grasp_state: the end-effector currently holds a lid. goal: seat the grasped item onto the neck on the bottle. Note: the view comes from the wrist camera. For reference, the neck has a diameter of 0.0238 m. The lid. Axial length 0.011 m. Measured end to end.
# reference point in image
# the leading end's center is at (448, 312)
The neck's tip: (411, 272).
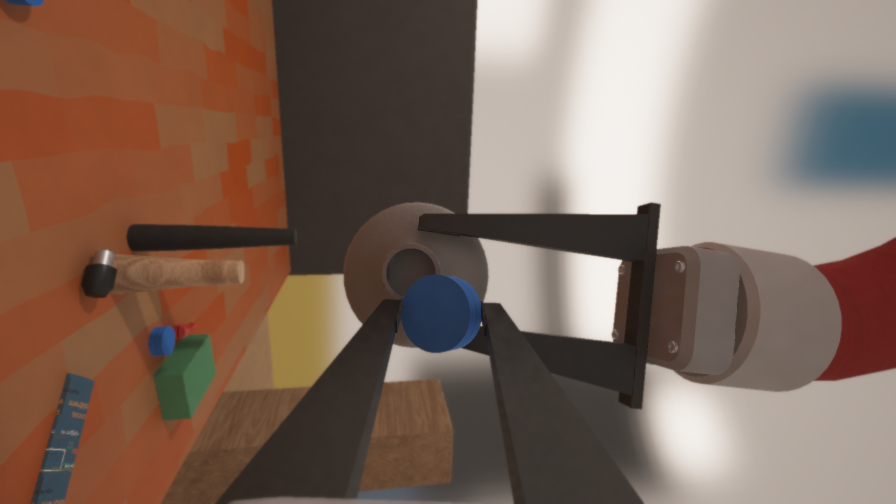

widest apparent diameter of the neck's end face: 58 px
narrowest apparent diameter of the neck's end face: 57 px
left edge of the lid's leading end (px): (416, 312)
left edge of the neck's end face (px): (382, 272)
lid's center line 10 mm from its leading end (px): (436, 313)
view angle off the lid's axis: 25 degrees
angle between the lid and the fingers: 34 degrees
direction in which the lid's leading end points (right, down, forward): [0.44, 0.10, 0.89]

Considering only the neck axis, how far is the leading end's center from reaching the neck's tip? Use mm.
Can't tell exactly when looking along the axis: about 0 to 14 mm. A side view would help.
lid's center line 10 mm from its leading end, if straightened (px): (448, 314)
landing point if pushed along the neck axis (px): (448, 311)

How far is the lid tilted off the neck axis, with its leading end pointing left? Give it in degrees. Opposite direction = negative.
-26

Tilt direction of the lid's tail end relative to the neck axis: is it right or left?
left

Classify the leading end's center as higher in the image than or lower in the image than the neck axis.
lower
